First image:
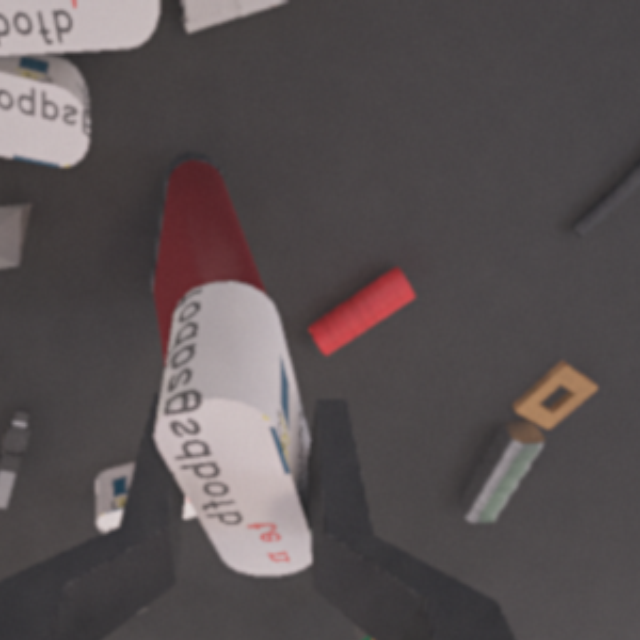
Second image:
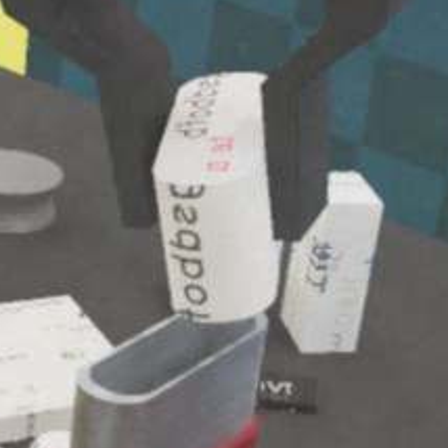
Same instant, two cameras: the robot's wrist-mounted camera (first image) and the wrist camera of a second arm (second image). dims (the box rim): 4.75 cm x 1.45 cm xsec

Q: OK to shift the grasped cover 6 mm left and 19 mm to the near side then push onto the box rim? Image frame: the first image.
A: No. That move goes the wrong way. Tilt the grasped cover's back end 13 degrees right and 4 degrees to the near side, pivoting on its leading end. Roll it 29 degrees clockwise, as seen from its back end. Shift the grasped cover 6 mm left and 19 mm to the far side. Then guide it straight on.

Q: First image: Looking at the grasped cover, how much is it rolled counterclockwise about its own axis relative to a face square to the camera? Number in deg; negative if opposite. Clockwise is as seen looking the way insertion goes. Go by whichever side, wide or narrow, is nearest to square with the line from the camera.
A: 16

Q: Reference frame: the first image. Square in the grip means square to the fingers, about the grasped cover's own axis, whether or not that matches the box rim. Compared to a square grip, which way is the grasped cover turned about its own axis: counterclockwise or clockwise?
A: Counterclockwise
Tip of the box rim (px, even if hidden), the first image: (233, 434)
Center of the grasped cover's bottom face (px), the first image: (250, 394)
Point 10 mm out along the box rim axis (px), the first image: (241, 465)
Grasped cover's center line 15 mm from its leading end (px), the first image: (248, 454)
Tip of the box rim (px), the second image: (176, 346)
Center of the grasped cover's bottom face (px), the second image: (232, 253)
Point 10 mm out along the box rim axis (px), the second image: (183, 297)
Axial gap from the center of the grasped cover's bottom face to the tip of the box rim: 11 mm
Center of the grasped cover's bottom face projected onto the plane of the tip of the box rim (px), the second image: (225, 305)
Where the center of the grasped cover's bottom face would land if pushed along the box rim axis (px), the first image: (241, 361)

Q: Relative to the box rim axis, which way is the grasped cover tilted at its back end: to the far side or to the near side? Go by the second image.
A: Near side

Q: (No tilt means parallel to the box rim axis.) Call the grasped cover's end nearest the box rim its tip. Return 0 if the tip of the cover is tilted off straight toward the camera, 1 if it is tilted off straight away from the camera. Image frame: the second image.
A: 1
